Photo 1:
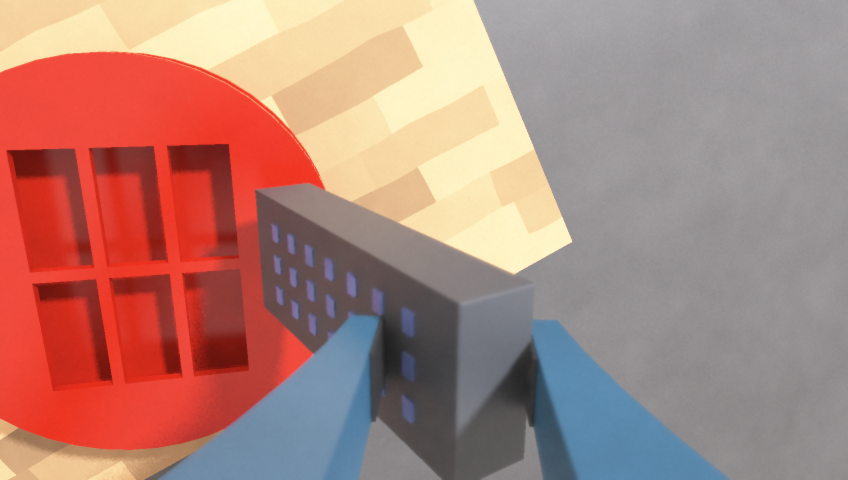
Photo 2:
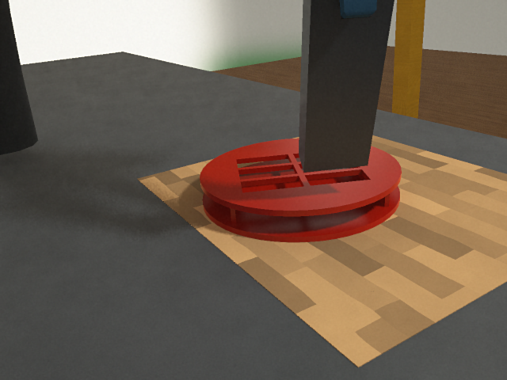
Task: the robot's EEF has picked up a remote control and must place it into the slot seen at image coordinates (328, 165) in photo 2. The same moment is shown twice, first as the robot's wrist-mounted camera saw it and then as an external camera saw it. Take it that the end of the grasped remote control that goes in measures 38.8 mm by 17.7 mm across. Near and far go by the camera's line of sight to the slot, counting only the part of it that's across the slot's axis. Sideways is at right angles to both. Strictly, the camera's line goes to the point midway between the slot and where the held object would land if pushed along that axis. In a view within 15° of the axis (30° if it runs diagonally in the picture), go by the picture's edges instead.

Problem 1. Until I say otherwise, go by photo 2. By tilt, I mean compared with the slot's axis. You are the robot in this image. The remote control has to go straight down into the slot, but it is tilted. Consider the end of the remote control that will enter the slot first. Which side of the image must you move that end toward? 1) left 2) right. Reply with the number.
2
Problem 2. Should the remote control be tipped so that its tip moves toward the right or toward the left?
Its tip should move toward the right.
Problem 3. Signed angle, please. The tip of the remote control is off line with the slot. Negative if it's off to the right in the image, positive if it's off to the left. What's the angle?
4.3°
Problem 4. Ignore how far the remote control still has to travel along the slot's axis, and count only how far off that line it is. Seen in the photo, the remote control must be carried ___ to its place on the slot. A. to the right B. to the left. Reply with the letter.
B
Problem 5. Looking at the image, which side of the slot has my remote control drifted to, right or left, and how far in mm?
Right, 2.6 mm
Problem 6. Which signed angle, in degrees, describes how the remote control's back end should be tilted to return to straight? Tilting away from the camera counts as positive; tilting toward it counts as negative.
+20.0°
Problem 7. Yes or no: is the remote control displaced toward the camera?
Yes
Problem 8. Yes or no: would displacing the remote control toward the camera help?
No
